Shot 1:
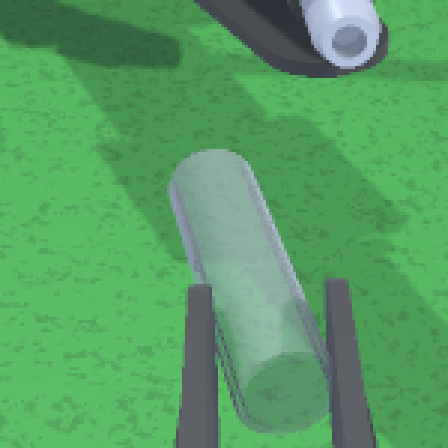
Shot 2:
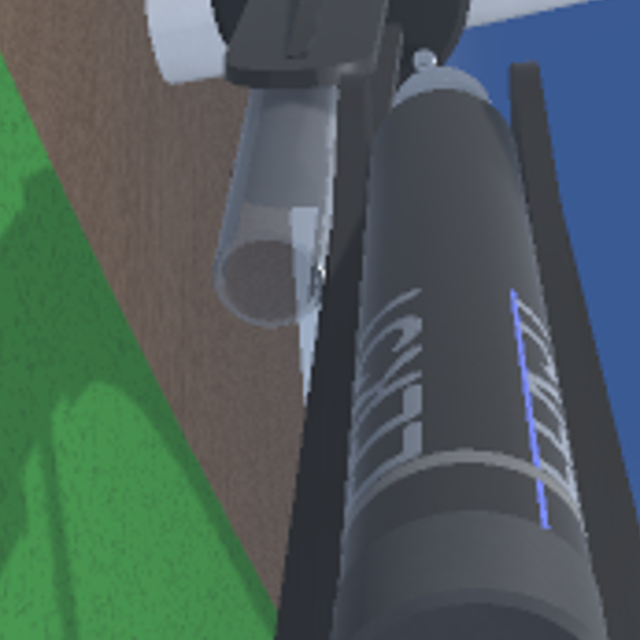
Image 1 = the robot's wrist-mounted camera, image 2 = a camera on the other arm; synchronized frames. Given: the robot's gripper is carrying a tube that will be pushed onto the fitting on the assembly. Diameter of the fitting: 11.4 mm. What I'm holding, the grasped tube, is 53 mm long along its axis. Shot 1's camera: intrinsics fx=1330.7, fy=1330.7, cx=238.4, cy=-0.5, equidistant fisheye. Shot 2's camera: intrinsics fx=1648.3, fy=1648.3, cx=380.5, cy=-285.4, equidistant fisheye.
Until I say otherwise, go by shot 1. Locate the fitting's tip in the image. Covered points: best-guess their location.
(349, 42)

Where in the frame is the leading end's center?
(211, 185)

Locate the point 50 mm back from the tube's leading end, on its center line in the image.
(282, 382)

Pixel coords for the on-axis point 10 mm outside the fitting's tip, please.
(360, 71)

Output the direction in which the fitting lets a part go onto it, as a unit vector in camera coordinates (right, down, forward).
[-0.08, -0.41, 0.91]

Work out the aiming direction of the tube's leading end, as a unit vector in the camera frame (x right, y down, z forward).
[-0.20, -0.39, 0.90]

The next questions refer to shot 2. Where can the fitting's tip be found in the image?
(440, 102)

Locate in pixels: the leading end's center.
(268, 281)

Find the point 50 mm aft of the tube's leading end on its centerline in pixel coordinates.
(293, 110)

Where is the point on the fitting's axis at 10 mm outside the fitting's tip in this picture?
(439, 77)

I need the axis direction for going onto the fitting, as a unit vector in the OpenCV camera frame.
[-0.02, 0.08, -1.00]

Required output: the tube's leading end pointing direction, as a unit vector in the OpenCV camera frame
[-0.01, 0.20, -0.98]

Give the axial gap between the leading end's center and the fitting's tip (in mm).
3.1 mm

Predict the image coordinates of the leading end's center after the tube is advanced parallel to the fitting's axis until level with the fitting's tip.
(266, 291)

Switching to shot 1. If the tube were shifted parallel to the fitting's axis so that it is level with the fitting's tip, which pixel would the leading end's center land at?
(210, 175)

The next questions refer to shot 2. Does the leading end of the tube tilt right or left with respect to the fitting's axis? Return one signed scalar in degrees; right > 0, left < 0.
1

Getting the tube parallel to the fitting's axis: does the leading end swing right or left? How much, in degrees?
Left, 1°

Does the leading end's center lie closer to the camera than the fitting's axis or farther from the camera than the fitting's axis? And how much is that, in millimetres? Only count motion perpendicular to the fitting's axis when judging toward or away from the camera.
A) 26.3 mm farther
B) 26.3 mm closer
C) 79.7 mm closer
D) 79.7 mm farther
A

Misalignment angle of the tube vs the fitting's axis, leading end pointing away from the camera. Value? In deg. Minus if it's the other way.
7

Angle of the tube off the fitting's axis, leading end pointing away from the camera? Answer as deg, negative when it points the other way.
7
